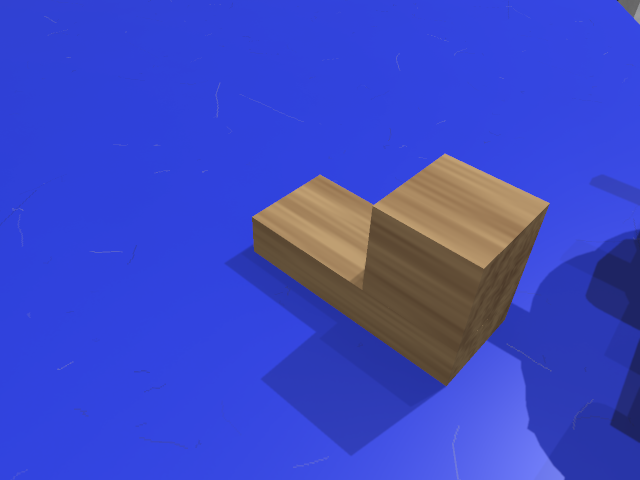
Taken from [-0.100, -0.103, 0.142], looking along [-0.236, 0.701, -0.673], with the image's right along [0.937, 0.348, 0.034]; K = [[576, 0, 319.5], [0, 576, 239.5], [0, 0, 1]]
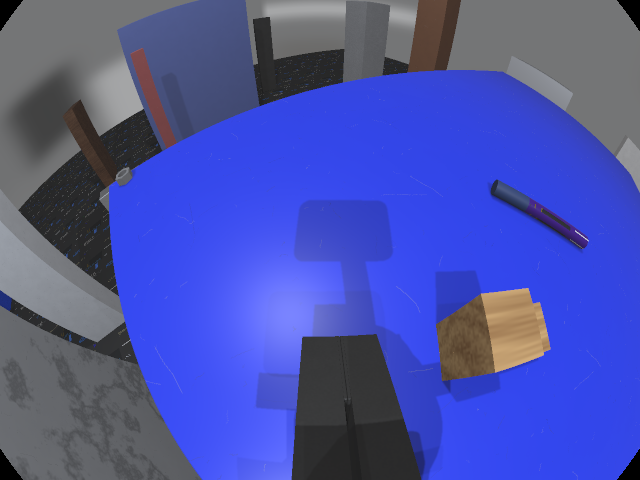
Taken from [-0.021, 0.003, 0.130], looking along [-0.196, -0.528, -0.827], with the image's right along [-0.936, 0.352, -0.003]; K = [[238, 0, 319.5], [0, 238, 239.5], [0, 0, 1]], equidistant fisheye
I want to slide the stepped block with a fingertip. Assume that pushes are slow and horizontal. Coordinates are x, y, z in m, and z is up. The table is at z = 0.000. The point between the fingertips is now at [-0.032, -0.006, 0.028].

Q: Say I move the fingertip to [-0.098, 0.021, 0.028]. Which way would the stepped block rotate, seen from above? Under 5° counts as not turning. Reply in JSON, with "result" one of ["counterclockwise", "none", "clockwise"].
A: {"result": "none"}

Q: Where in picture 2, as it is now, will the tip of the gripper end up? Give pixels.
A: [482, 339]

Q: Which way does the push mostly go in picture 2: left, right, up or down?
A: right

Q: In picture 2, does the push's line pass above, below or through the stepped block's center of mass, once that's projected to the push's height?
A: Through it
